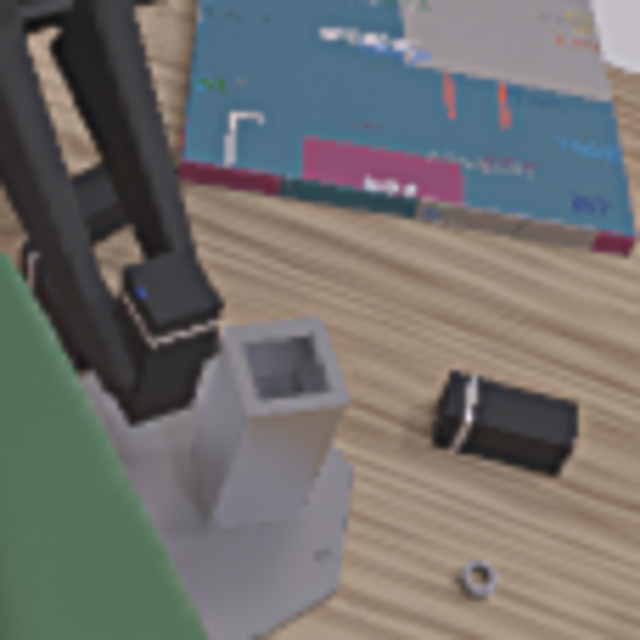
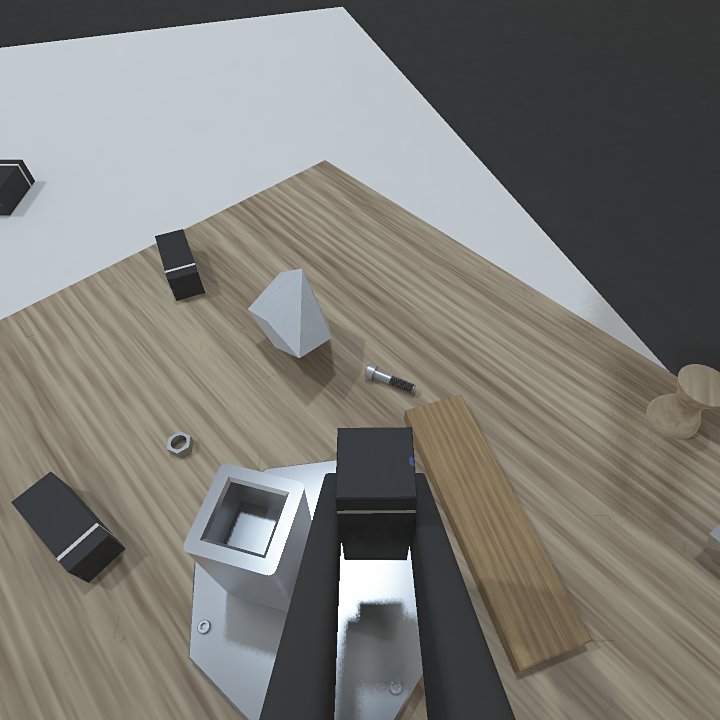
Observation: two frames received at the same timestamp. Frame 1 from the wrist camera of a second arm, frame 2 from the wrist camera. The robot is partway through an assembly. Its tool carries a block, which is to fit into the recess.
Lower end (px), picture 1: (145, 390)
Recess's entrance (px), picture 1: (285, 365)
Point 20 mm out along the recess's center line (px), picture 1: (302, 314)
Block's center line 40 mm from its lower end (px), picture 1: (173, 286)
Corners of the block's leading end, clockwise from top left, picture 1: (99, 373), (161, 353), (191, 407), (129, 428)
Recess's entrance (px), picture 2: (245, 515)
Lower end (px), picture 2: (375, 529)
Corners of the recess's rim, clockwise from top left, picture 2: (230, 480), (284, 494), (263, 553), (204, 537)
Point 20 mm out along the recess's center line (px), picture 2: (231, 488)
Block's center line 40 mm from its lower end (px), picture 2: (375, 462)
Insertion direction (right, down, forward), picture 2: [0.00, 0.60, 0.80]
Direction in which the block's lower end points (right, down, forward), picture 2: [0.02, 0.63, 0.78]
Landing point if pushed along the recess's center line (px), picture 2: (374, 532)
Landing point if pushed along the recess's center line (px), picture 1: (144, 396)
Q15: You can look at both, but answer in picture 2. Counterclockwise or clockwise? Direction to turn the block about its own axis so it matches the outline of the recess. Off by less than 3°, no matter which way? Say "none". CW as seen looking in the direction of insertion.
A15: Clockwise
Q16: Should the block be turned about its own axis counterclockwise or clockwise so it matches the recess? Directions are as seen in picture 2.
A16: Clockwise
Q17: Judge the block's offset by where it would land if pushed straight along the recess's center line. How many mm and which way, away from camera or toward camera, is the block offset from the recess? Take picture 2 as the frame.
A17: 15.7 mm toward the camera.
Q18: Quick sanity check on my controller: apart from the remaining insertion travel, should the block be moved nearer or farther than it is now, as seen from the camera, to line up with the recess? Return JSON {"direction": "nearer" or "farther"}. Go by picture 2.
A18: {"direction": "farther"}
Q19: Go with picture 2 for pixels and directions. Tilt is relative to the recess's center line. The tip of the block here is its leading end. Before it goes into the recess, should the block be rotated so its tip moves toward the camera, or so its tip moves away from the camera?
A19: It should be rotated so its tip moves away from the camera.
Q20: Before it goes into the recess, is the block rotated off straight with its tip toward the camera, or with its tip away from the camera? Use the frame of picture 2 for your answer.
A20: It's rotated with its tip toward the camera.
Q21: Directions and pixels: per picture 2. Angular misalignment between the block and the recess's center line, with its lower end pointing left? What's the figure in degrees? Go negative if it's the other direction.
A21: -1
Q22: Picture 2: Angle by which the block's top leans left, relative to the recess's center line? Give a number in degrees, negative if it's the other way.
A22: 1
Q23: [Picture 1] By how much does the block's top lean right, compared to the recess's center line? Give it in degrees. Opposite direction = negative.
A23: 2
